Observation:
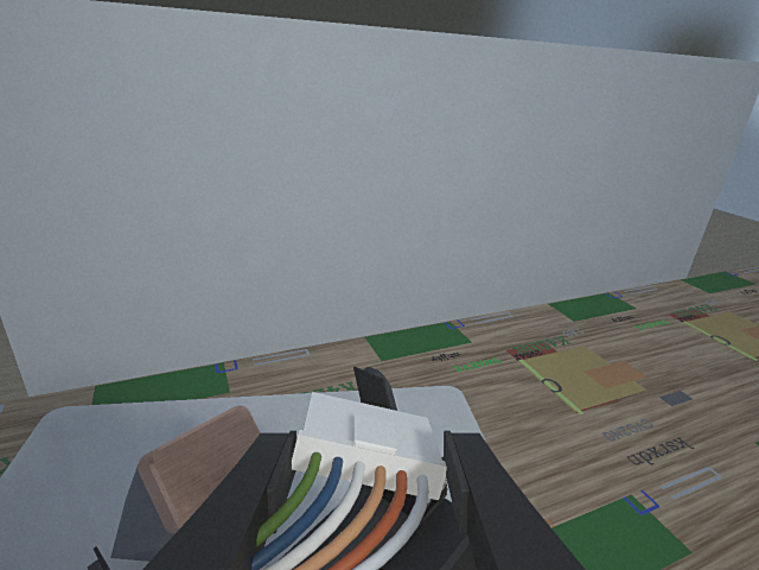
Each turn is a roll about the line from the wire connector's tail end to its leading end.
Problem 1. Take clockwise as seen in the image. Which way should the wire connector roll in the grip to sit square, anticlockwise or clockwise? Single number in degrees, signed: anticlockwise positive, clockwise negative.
+14.7

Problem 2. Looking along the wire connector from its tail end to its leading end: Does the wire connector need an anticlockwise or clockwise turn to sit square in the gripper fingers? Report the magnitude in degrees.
14.7° anticlockwise

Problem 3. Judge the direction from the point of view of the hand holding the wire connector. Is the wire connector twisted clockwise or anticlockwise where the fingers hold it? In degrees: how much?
14.7° clockwise

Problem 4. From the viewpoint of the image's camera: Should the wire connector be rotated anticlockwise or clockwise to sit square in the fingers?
anticlockwise
